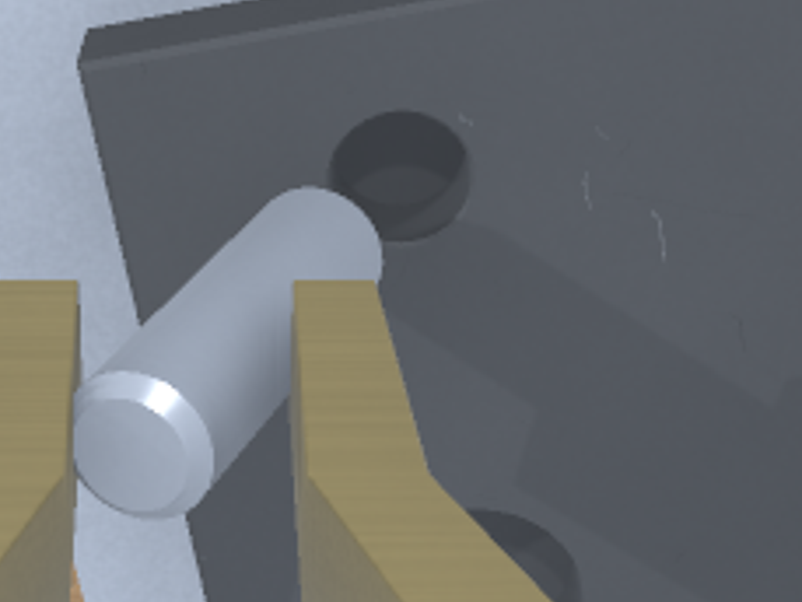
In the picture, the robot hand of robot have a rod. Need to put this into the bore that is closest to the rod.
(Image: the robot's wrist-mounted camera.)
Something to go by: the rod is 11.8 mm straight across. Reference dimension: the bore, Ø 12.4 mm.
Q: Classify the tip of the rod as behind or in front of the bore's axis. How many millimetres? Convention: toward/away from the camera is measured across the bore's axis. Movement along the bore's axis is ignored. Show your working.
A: Tip at [322, 246], bore at [401, 180]
Gap along the axis ≈ 7.6 mm
Pushed straight in, it lands at [322, 211]
Its miss has a component of 29.1 px away from the viewer
Scale that way ≈ 10.4 px/mm
Offset = 29.1 / 10.4 = 2.8 mm
Answer: 2.8 mm behind
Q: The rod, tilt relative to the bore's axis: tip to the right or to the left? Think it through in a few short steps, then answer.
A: Tip at [322, 246]
30 mm back along its center line: [188, 391]
If it were straight, that would be at [319, 412]
The difference has a component of 131.5 px to the left
At about 13.38 px/mm, that's 131.5 / 13.38 = 9.8 mm
Its rear end leans asin(9.8 / 30) = 19° that way, so its tip points to the right
Answer: right
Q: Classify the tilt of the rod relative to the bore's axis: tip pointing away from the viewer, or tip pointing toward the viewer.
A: away
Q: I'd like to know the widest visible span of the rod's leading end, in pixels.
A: 104
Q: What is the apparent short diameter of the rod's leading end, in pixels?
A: 90
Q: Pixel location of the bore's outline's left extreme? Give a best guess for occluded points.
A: [331, 182]
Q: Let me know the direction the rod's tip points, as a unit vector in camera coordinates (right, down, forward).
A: [0.39, -0.42, 0.82]
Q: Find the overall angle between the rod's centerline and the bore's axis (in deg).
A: 19
